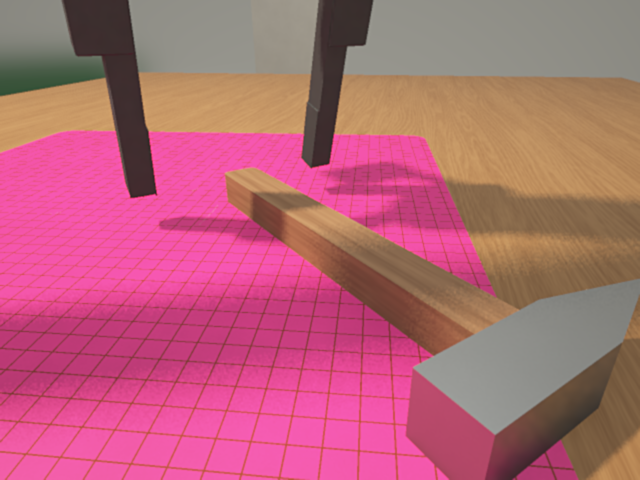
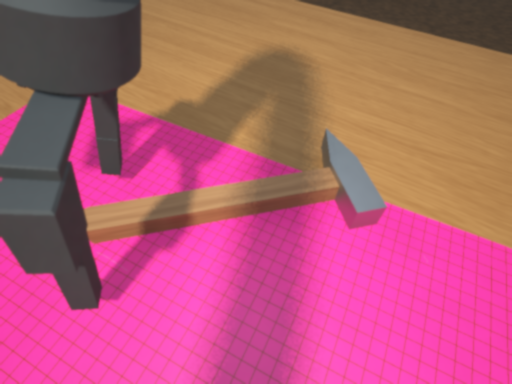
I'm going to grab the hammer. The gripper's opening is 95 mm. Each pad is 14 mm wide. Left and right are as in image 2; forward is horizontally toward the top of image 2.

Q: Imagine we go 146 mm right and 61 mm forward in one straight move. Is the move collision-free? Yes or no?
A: Yes
